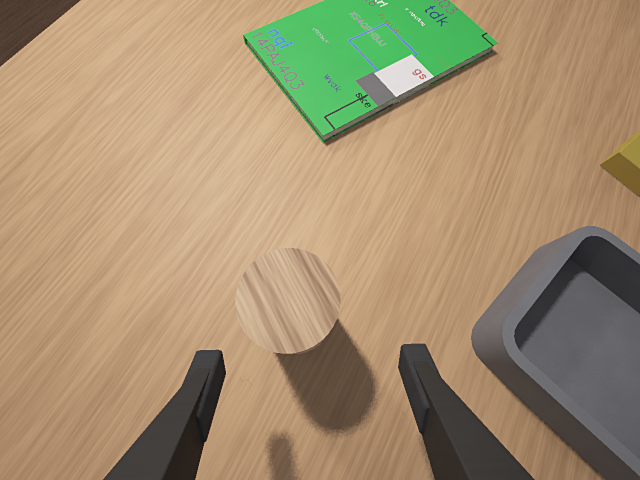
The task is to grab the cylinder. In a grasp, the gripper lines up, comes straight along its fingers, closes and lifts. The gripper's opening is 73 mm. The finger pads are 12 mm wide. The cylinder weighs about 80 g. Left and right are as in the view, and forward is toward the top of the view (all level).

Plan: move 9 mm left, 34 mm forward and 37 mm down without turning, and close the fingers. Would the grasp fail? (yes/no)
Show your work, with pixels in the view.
Open fingertips: (231, 295) and (361, 291)
Their height above the table: 40 mm
Way in: clear.
The fingers overlap it by 51 mm from their tips.
Width at the pads: 45 mm
Once gripped, the pads press on it head-on.
Weight: about 80 g
Center of mass: (293, 310)
The pads can hold that.
Answer: no
